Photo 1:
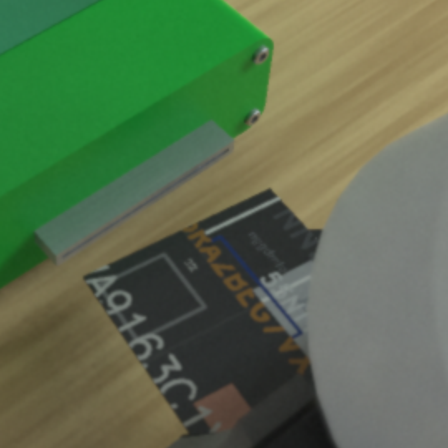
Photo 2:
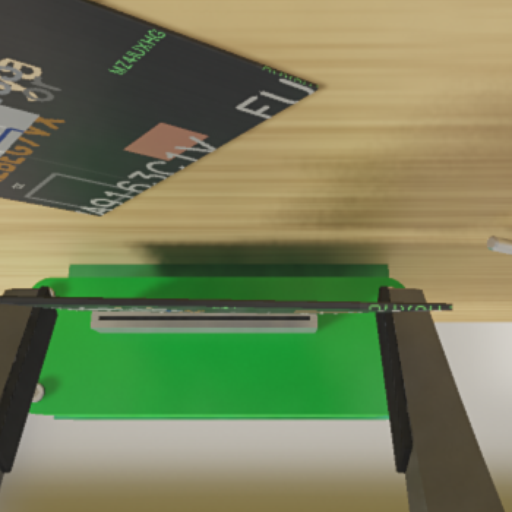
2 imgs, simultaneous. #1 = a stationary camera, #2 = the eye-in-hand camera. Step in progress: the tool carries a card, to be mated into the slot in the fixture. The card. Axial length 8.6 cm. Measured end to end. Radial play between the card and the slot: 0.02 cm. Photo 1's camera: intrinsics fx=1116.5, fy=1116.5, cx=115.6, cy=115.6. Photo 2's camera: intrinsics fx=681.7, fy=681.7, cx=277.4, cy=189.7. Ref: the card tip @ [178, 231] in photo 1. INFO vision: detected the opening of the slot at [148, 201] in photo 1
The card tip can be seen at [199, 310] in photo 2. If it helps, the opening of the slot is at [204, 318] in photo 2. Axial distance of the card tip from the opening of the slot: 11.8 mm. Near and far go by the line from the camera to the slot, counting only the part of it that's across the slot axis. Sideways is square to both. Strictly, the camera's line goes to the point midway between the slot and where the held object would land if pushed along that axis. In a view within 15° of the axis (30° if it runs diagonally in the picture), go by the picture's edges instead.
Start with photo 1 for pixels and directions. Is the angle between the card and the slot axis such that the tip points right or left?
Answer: Right
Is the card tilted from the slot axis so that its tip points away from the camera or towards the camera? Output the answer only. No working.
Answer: Away
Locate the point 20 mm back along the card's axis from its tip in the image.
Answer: [221, 285]
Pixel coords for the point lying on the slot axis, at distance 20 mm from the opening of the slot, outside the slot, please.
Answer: [200, 253]
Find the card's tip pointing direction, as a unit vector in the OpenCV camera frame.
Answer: [-0.47, -0.56, 0.68]
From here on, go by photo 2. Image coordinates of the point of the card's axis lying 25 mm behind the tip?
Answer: [205, 309]
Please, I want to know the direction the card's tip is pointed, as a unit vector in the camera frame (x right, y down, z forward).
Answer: [-0.16, 0.18, 0.97]
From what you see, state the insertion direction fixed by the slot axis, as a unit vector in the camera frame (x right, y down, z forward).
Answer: [0.00, 0.33, 0.94]
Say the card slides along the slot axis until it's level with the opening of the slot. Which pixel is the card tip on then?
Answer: [204, 318]
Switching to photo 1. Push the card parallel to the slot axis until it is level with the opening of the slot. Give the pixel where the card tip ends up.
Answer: [148, 201]
